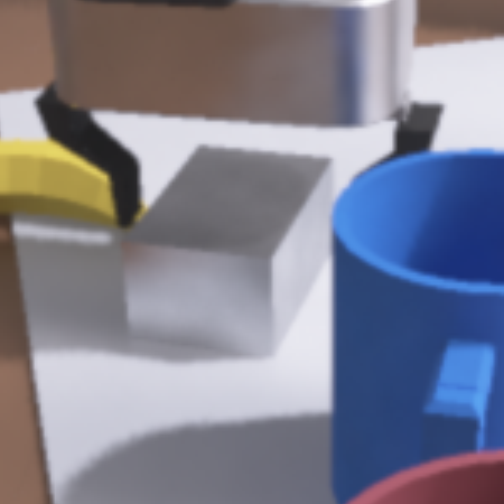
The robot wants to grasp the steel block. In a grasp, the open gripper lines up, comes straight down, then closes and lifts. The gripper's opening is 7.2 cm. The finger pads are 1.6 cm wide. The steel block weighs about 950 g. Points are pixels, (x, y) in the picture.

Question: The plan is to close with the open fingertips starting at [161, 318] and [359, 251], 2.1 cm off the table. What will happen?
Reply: It slips out as the fingers close.
